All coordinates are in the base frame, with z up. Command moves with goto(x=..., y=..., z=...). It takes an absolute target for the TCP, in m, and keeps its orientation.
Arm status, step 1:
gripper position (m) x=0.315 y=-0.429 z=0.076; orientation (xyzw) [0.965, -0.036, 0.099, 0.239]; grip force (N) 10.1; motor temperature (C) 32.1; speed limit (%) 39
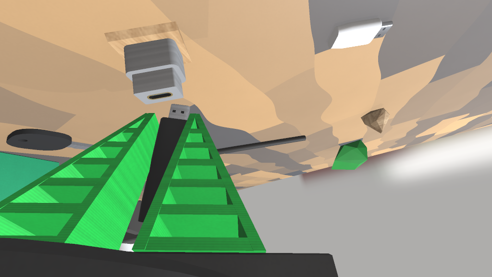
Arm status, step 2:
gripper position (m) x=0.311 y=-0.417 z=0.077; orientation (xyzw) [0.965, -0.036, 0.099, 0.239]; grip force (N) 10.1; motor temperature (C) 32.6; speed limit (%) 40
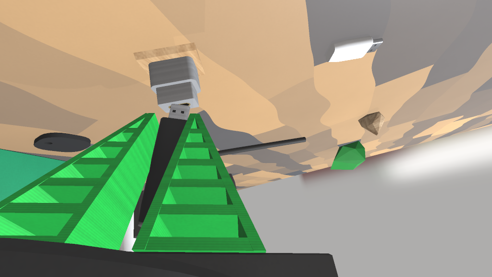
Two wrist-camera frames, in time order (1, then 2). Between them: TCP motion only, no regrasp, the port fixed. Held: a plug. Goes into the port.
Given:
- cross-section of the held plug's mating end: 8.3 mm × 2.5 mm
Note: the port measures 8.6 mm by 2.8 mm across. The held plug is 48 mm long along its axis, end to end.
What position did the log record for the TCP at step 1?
x=0.315 y=-0.429 z=0.076
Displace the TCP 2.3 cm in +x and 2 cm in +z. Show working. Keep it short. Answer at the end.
Now at x=0.311 y=-0.417 z=0.077
Move by x=0.023 y=0.000 z=0.020
x: 0.311 + 0.023 = 0.334
y: -0.417 + 0.000 = -0.417
z: 0.077 + 0.020 = 0.097
Final answer: goto(x=0.334, y=-0.417, z=0.097)
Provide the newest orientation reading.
[0.965, -0.036, 0.099, 0.239]
